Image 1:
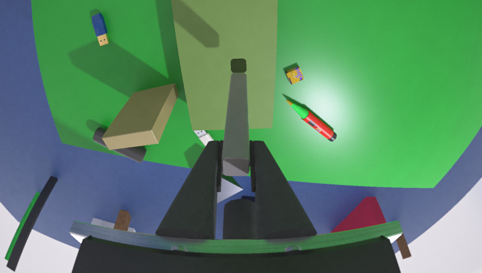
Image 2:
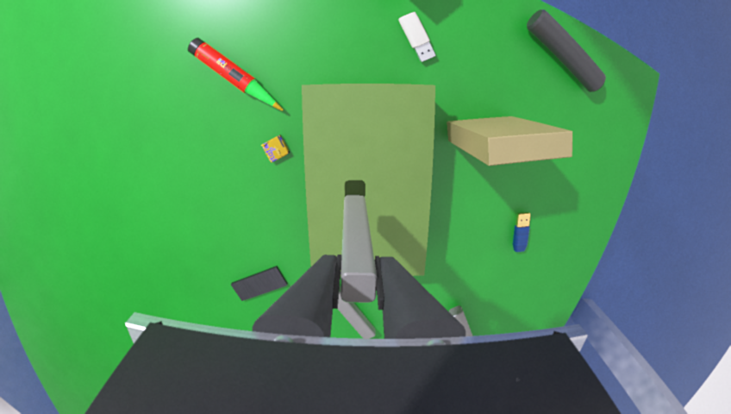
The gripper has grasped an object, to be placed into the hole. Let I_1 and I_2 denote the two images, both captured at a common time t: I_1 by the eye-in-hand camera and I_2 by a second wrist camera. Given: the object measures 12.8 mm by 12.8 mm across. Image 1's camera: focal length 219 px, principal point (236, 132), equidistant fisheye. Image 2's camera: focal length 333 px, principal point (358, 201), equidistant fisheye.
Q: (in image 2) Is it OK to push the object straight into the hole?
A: No. Twist the object 2.4° counterclockwise, as seen from its rear end. Then slide it straight in.
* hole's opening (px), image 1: (238, 65)
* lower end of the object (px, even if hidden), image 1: (238, 80)
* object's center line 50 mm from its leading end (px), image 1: (237, 116)
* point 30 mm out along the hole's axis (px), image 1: (238, 79)
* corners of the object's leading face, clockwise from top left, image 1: (231, 73), (246, 73), (245, 86), (231, 86)
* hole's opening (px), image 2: (355, 190)
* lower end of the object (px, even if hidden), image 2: (354, 205)
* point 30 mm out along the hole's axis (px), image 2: (354, 204)
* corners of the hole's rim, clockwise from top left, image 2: (344, 180), (365, 180), (365, 200), (344, 200)
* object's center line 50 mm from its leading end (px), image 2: (356, 240)
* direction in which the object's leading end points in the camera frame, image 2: [-0.03, -0.32, 0.95]
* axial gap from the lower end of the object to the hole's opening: 31.1 mm
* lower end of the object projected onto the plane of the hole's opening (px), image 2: (355, 190)
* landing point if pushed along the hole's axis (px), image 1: (238, 66)
